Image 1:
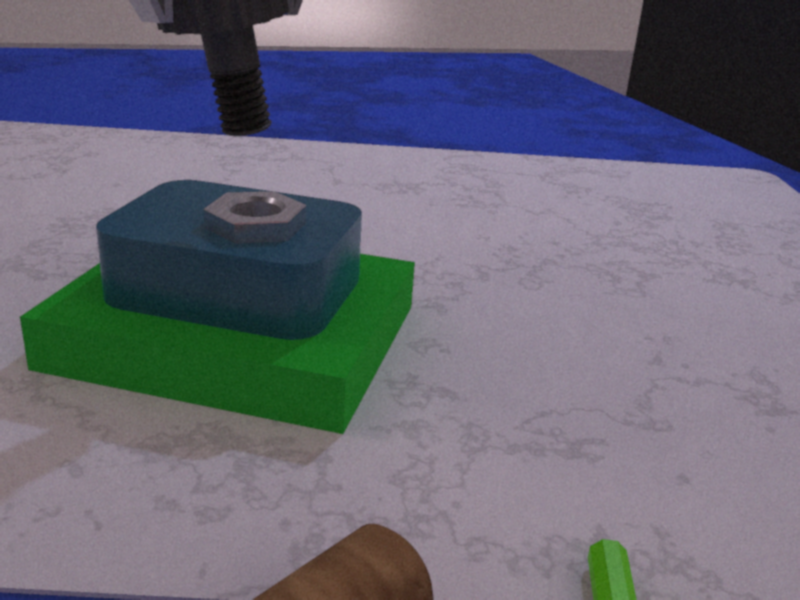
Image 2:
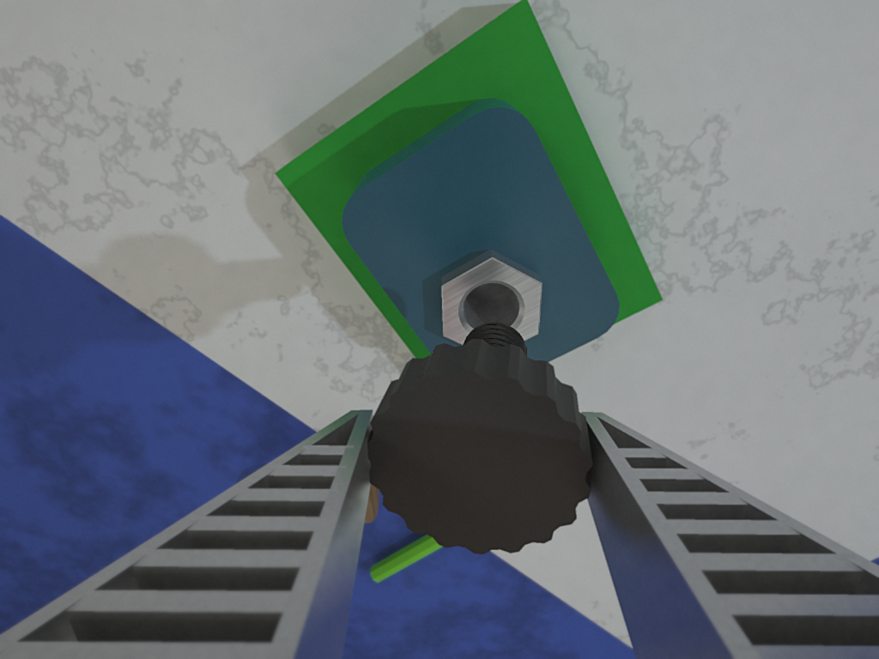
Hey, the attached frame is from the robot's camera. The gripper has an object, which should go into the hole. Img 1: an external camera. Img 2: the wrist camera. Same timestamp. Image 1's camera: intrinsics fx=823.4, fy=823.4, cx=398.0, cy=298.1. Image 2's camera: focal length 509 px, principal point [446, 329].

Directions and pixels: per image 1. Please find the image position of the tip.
[246, 128]
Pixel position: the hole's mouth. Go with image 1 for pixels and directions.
[255, 206]
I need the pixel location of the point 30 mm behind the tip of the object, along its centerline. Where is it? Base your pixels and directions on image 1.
[227, 29]
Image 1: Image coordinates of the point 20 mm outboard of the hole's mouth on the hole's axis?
[254, 146]
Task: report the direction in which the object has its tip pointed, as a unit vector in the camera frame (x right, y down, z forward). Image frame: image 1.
[0.10, 0.86, 0.50]
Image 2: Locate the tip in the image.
[494, 350]
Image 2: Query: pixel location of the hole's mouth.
[491, 311]
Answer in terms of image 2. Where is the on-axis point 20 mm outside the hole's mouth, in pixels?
[497, 346]
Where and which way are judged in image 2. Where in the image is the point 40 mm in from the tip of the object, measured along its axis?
[477, 454]
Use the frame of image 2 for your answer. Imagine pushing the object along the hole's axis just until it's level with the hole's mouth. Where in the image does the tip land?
[487, 304]
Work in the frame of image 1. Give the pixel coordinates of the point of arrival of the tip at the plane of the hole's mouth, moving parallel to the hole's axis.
[248, 205]
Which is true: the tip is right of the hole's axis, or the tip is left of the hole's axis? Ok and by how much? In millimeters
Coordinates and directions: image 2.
Left, 0.8 mm
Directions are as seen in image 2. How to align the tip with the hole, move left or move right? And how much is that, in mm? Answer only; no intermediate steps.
Right, 0.8 mm
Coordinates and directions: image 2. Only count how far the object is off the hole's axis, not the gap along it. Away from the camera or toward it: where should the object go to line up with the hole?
Away from it
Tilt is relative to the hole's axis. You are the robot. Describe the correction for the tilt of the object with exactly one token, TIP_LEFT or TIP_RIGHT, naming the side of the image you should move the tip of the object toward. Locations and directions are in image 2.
TIP_LEFT
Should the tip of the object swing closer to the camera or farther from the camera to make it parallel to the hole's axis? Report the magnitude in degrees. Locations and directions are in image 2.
Closer, 6 deg
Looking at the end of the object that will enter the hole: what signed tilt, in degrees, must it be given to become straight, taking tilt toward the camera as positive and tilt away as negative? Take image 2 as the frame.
6°
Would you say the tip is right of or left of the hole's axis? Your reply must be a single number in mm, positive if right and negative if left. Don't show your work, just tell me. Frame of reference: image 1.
-2.3
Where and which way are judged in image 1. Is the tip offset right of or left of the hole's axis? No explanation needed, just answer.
Left
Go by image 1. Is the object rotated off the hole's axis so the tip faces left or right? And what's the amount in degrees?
Right, 10 deg
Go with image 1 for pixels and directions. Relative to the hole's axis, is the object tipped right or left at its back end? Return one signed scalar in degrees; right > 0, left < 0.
-10
